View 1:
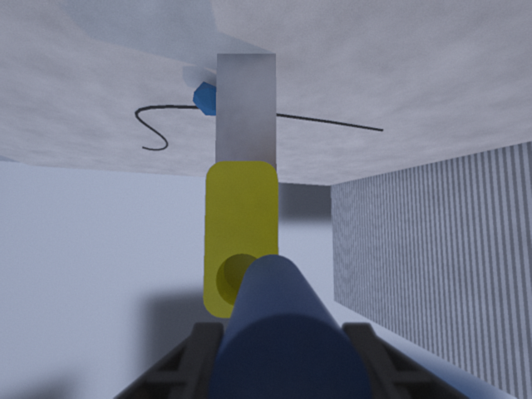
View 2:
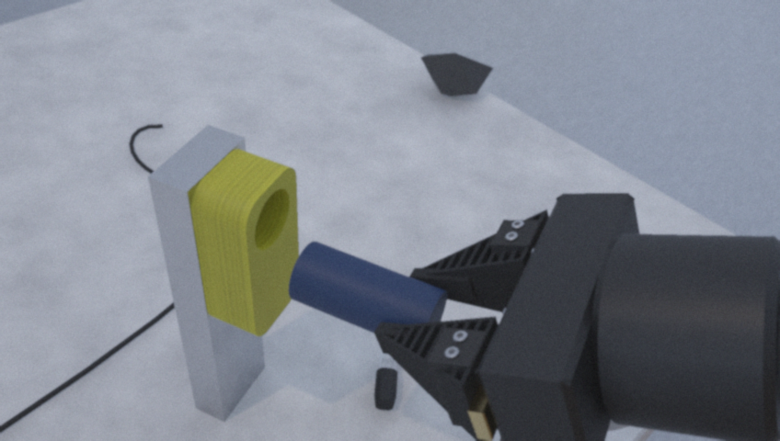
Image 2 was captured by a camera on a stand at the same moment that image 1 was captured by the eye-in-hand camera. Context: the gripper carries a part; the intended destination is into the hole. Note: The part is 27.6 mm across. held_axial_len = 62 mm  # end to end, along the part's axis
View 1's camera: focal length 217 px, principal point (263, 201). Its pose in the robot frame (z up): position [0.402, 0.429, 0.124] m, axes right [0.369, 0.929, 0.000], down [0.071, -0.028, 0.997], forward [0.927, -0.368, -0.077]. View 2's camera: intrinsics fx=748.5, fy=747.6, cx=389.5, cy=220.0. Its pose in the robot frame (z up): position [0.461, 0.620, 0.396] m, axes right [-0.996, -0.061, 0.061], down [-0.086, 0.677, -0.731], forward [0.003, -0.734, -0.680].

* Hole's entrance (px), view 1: (241, 280)
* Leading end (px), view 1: (273, 285)
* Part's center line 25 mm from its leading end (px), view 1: (276, 307)
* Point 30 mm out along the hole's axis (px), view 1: (235, 299)
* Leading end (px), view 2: (304, 270)
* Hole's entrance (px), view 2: (272, 219)
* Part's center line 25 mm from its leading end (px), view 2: (355, 290)
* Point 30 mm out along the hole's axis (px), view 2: (330, 241)
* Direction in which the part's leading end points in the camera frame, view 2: [-0.90, -0.33, 0.27]
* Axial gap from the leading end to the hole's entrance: 26.3 mm
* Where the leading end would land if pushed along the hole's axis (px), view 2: (253, 250)
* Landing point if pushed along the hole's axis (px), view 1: (271, 271)
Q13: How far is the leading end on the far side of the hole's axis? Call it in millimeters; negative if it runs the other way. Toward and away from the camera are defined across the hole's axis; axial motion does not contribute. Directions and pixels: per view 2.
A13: -6.9
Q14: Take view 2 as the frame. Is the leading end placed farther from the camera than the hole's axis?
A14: No
